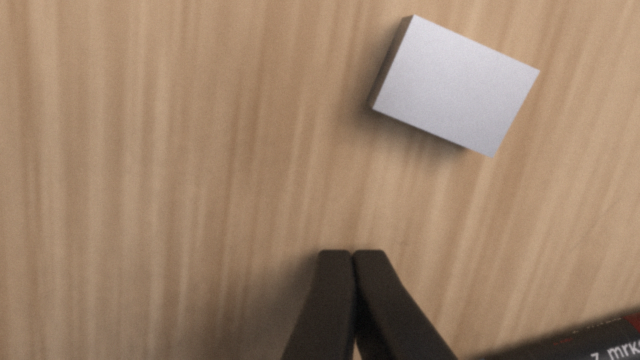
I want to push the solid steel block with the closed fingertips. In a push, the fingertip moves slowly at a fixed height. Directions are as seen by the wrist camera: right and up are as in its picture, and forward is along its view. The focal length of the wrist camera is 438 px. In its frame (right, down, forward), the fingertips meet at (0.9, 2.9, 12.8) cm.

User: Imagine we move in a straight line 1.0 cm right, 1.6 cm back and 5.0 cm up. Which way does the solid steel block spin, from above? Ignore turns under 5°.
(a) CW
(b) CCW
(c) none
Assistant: a

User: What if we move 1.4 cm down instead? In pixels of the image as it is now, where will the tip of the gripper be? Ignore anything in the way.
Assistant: (351, 329)
